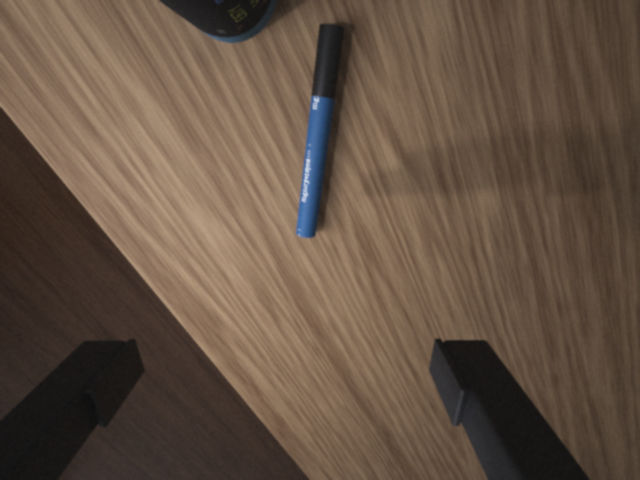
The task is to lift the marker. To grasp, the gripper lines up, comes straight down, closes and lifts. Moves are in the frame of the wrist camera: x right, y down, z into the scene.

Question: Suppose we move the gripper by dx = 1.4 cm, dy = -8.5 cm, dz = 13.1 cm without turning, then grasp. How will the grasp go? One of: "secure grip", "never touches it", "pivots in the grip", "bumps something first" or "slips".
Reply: secure grip

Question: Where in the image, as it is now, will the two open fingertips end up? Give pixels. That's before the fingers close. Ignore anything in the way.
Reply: (266, 172) and (383, 172)
